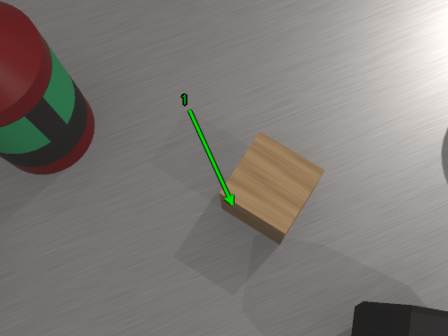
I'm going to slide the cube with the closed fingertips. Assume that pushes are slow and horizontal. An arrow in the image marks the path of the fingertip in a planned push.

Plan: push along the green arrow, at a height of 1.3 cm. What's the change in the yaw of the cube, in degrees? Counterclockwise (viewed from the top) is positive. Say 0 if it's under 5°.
31
